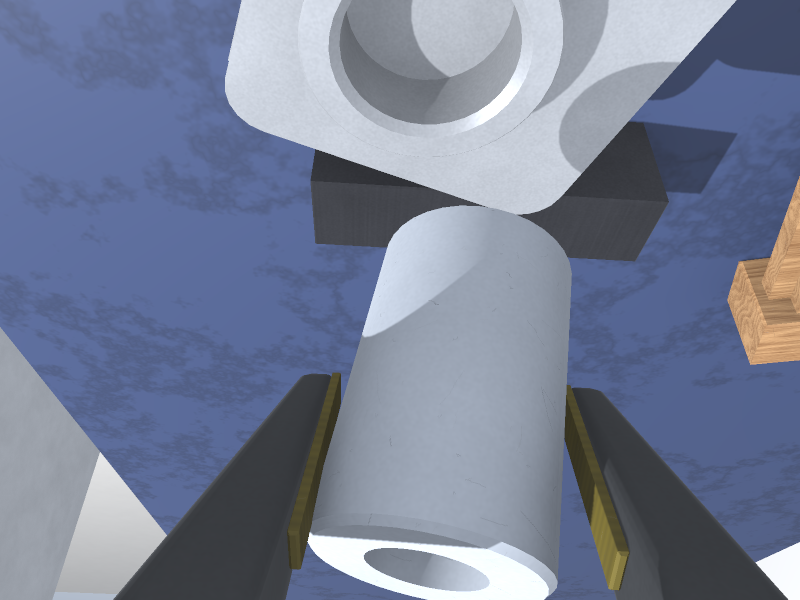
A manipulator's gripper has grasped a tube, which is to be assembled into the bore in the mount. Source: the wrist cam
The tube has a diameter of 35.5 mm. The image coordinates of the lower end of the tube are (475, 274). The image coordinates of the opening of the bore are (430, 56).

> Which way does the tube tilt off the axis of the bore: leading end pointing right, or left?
right
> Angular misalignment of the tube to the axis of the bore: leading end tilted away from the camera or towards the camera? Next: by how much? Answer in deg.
away, 2.5°
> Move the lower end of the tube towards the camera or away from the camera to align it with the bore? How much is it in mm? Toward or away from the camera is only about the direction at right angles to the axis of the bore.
towards, 23.2 mm
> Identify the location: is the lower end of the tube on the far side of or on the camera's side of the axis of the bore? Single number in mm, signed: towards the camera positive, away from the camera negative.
-23.2
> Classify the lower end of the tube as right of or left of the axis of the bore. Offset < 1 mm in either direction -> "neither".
right
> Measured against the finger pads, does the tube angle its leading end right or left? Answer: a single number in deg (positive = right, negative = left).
8.1
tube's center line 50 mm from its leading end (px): (431, 535)
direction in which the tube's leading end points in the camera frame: [0.20, -0.78, 0.60]
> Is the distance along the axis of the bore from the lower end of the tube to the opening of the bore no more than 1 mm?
no
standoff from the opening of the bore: 37.3 mm
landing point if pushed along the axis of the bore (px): (467, 145)
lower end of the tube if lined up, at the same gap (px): (431, 187)
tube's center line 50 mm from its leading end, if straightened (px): (492, 545)
